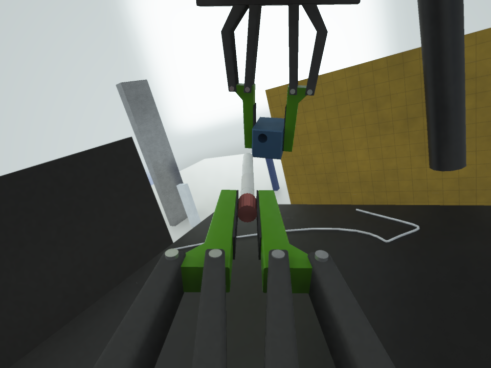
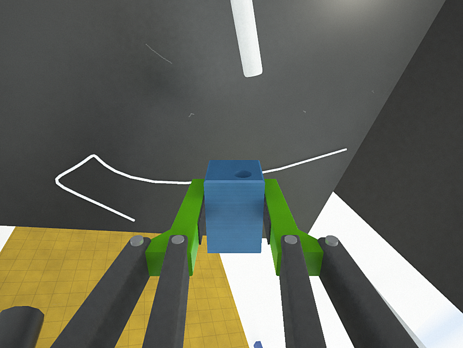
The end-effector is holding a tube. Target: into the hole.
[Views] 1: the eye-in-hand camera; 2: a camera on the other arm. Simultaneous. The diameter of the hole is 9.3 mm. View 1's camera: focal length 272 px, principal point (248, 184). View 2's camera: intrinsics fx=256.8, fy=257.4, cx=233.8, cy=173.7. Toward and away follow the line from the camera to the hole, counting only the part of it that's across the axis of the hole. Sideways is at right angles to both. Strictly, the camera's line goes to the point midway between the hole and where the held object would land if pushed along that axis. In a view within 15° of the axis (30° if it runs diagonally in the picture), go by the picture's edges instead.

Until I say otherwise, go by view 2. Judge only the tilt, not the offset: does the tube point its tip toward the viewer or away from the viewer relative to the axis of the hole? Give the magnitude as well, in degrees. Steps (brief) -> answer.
If it were straight, the tube would be seen about 87° from end-on
It's seen about 81° from end-on
Its rear end leans 87 - 81 = 6° toward the viewer, so its tip points away from the viewer
So: Away, 6°

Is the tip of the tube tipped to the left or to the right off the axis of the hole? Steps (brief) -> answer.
Tip at (253, 74)
20 mm back along its center line: (244, 22)
If it were straight, that would be at (255, 21)
The difference has a component of 10.2 px to the left
At about 2.51 px/mm, that's 10.2 / 2.51 = 4.1 mm
Its rear end leans asin(4.1 / 20) = 12° that way, so its tip points to the right
So: Right

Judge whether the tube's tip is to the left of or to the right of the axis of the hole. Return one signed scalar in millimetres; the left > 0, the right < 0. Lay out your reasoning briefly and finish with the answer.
Tip at (253, 74), hole at (242, 174)
Gap along the axis ≈ 47.1 mm
Pushed straight in, it lands at (250, 174)
Its miss has a component of 8.1 px to the right
Scale that way ≈ 1.97 px/mm
Offset = 8.1 / 1.97 = 4.1 mm
So: -4.1
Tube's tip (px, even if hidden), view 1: (247, 157)
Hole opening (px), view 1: (262, 138)
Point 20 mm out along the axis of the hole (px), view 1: (258, 145)
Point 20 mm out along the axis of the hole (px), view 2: (243, 135)
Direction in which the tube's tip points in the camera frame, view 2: [0.21, 0.85, 0.48]
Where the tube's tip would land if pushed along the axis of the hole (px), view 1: (258, 137)
